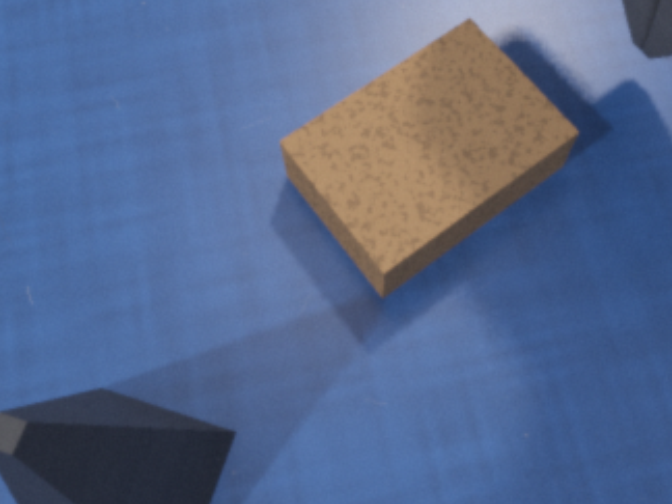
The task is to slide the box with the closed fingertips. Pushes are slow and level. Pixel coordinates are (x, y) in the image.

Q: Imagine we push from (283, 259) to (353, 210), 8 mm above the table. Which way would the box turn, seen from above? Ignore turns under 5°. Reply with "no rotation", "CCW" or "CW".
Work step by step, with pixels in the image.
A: In the image, it goes mostly right.
The center of mass is at (427, 154). Projected to the push's height, it's at (426, 161).
The push's line passes through the center of mass.
Pushing right, through the center of mass, slides it with almost no turn.
Answer: no rotation
